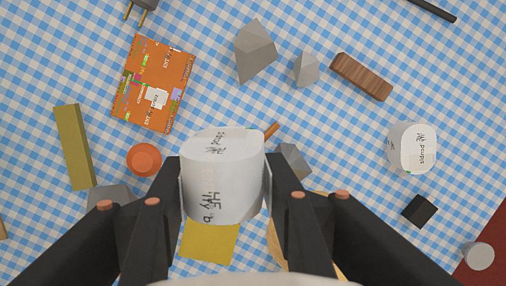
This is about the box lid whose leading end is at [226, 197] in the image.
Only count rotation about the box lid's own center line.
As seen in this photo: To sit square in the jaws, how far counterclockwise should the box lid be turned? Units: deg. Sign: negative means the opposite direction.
11
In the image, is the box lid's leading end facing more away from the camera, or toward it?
away
